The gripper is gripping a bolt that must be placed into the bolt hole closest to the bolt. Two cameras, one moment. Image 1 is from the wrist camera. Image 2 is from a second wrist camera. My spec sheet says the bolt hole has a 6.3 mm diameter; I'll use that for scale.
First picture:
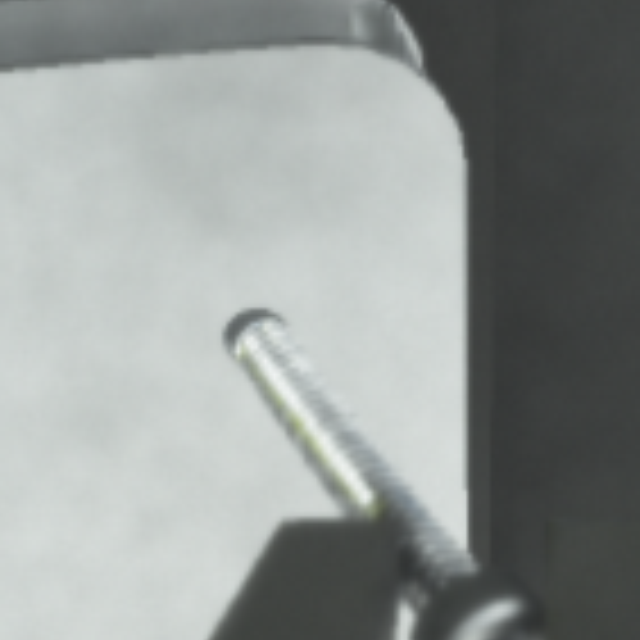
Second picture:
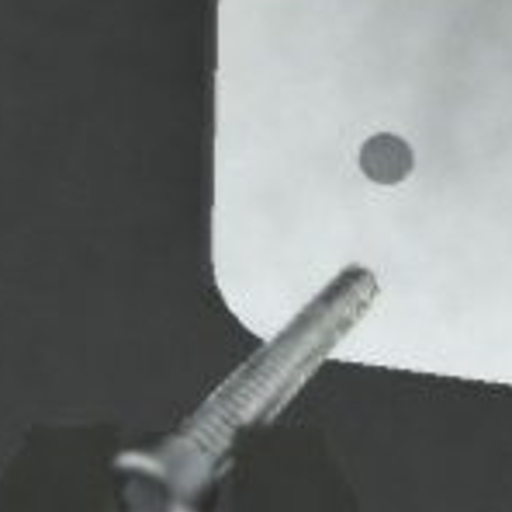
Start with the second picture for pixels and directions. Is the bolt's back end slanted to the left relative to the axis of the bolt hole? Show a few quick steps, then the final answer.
Tip at [360, 284]
30 mm back along its center line: [203, 446]
If it were straight, that would be at [316, 480]
The difference has a component of 119.1 px to the left
At about 13.1 px/mm, that's 119.1 / 13.1 = 9.1 mm
Its back end leans asin(9.1 / 30) = 18° that way, so its tip points to the right
Answer: yes
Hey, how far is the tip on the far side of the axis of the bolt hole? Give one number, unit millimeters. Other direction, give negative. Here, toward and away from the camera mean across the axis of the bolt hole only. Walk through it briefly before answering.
The second picture: tip at [360, 284], bolt hole at [386, 159]
The first picture: tip at [262, 345], bolt hole at [256, 338]
Let g be the gap along the axis, d the offset away from the second picture's camera, and s the offset to the right in the second picture
s ≈ 0.0 mm
In the second picture it looks 12.8 mm out along the axis: 0.38 g + 0.93 d = 12.8
In the first picture it looks 0.6 mm out along the axis: 0.51 g - 0.86 d - 0.05 s = 0.6
Solving: g = 14.4 mm, d = 7.9 mm
Answer: 7.9
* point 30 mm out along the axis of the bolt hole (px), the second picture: [357, 294]
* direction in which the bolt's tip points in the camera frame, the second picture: [0.51, -0.40, 0.76]
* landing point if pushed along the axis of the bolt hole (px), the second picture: [373, 222]
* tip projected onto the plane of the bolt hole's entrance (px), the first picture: [256, 261]
